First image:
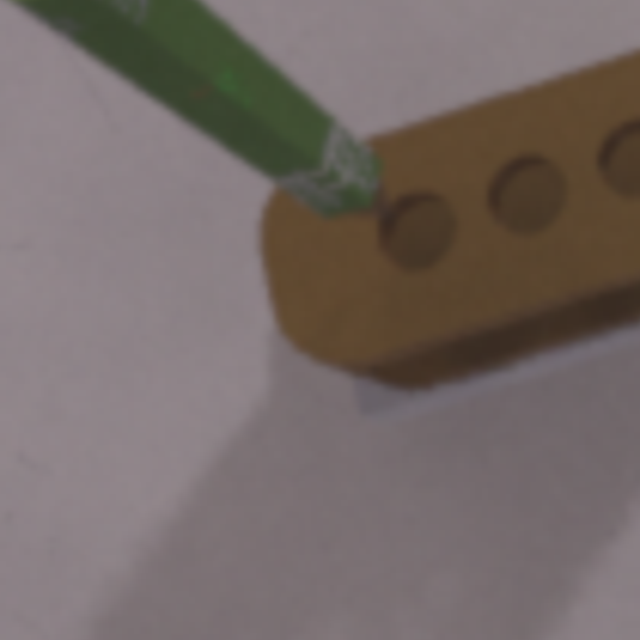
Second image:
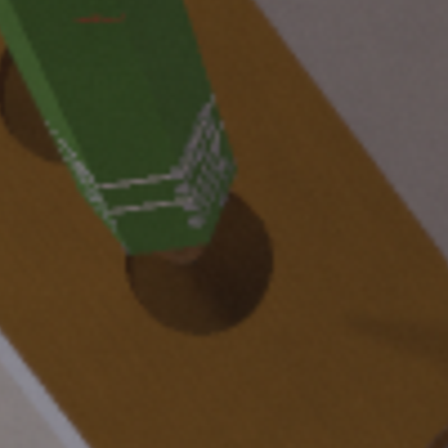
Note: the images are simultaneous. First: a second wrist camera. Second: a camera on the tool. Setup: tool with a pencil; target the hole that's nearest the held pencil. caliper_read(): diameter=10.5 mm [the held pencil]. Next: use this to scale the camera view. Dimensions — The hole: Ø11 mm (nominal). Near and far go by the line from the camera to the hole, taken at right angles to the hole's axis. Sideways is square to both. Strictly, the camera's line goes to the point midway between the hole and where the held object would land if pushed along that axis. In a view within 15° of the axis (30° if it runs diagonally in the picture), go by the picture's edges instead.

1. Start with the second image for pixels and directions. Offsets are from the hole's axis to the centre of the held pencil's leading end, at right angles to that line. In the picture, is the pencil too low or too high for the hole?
It's too low in the picture.

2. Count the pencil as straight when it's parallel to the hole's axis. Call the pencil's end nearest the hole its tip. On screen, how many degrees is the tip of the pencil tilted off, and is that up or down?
7°, down
